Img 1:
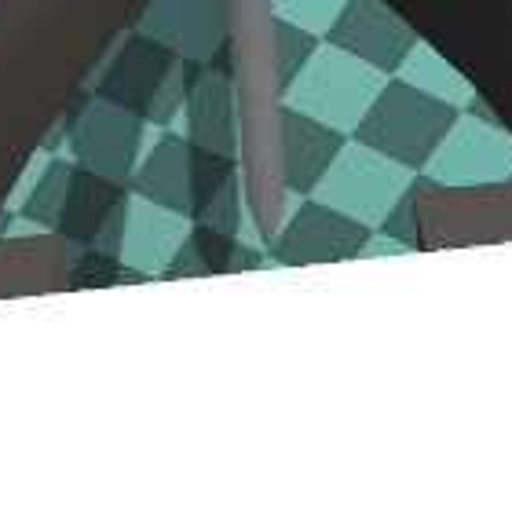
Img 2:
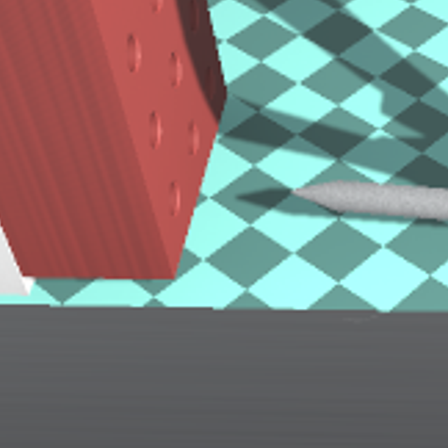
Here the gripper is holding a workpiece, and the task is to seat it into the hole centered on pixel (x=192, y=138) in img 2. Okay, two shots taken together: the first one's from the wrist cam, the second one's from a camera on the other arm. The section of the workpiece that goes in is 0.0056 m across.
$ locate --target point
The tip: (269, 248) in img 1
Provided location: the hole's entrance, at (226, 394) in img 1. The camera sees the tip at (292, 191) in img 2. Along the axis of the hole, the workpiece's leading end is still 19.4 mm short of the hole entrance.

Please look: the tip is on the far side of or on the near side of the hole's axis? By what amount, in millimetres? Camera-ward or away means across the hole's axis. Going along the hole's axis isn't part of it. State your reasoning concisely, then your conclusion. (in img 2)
Img 2: tip at (292, 191), hole at (192, 138)
Img 1: tip at (269, 248), hole at (226, 394)
Let g be the gap along the axis, d the offset away from img 2's camera, and s the offset downward in img 2
s ≈ 9.4 mm
In img 2 it looks 17.7 mm out along the axis: 0.96 g + 0.27 d - 0.01 s = 17.7
In img 1 it looks 9.2 mm across the axis (right is positive): -0.65 d + 0.76 s = 9.2
Solving: g = 19.4 mm, d = -3.2 mm
Answer: 3.2 mm to the near side
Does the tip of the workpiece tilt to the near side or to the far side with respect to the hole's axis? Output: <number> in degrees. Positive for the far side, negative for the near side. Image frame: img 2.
+1
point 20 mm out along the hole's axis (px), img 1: (206, 277)
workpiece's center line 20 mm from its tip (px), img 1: (259, 121)
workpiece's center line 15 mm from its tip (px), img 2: (374, 198)
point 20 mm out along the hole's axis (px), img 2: (299, 140)
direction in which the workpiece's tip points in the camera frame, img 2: [-0.99, -0.09, 0.09]
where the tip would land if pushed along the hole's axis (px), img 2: (188, 190)
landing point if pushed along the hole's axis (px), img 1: (286, 360)
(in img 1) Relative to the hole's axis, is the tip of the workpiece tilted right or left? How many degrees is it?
4° left
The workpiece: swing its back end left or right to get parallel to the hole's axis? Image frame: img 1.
left
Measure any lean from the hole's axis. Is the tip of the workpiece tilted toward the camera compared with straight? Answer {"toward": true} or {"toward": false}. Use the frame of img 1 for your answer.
{"toward": true}
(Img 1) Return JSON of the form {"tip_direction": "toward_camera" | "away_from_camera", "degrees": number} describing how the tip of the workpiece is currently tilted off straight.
{"tip_direction": "toward_camera", "degrees": 2}
